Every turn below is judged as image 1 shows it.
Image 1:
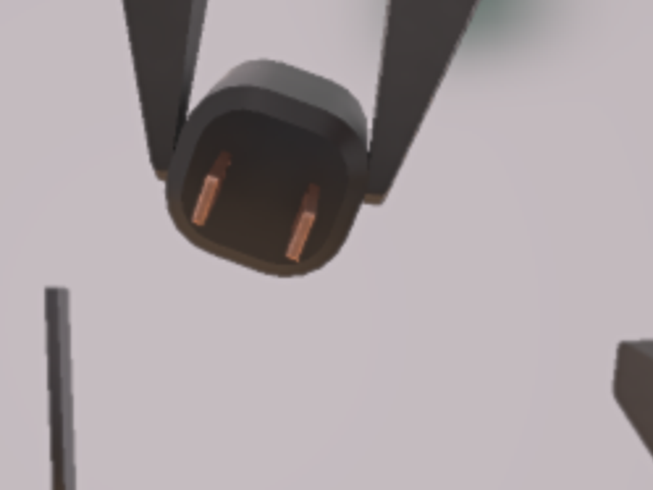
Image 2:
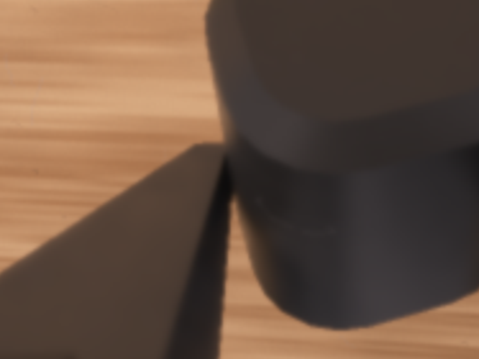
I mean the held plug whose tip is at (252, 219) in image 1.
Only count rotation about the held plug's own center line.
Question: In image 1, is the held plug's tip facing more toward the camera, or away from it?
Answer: toward

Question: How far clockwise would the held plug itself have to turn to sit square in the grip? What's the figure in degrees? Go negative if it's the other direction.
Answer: -14.1

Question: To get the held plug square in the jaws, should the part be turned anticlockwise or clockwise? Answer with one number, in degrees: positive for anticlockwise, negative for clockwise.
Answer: 14.1
